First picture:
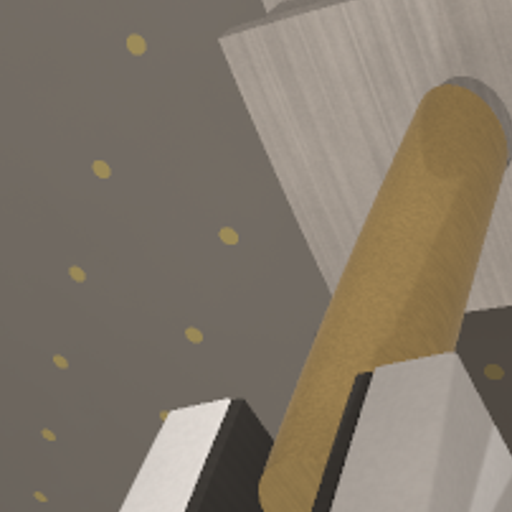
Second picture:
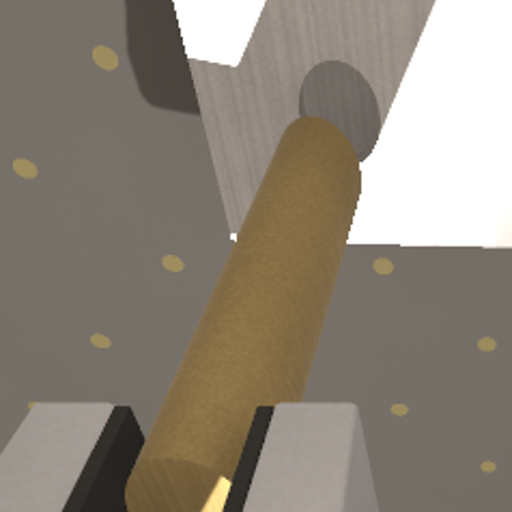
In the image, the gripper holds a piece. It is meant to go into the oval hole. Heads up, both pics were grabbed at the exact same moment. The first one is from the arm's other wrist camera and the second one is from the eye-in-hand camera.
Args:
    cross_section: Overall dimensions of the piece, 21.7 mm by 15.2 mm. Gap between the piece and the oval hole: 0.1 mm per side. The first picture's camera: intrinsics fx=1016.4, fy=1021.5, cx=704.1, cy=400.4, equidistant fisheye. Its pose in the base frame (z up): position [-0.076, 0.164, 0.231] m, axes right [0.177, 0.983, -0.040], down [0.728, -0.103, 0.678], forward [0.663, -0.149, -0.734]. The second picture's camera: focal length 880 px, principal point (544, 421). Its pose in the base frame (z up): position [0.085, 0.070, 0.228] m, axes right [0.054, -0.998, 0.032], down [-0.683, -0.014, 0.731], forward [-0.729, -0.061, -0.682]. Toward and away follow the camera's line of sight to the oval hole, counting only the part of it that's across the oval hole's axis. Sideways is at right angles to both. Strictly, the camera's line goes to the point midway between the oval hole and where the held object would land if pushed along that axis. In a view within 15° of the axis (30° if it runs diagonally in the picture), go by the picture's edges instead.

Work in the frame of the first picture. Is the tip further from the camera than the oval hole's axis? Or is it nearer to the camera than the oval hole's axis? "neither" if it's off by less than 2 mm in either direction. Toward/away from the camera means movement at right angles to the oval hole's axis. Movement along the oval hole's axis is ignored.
Nearer
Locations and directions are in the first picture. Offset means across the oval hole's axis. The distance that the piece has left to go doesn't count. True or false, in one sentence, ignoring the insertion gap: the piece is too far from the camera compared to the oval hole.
False, it is not too far from the camera.
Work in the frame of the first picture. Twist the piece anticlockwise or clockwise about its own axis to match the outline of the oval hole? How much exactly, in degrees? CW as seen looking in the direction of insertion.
Clockwise, 3 degrees
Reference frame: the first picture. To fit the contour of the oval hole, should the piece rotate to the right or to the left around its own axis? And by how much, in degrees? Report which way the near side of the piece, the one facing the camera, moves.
Right, 3 degrees
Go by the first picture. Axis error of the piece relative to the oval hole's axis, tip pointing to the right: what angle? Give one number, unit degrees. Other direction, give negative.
-3
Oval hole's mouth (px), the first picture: (472, 128)
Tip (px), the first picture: (461, 139)
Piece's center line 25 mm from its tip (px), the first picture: (430, 222)
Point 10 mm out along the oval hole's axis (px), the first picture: (460, 155)
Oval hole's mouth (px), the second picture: (340, 115)
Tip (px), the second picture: (320, 171)
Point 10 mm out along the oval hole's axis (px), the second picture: (333, 142)
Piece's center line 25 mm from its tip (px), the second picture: (293, 246)
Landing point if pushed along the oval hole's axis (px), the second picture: (329, 136)
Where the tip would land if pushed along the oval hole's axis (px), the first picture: (478, 105)
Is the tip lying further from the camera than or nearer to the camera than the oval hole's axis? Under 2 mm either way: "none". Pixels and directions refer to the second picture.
Further
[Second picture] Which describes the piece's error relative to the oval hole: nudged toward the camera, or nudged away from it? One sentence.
It's nudged away from the camera.
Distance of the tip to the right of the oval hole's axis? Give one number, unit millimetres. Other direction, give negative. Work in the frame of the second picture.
-1
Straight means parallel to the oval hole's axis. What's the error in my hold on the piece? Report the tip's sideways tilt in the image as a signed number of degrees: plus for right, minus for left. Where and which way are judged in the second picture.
3°
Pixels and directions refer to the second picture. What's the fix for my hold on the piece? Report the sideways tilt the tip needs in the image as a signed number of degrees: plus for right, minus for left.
-3°
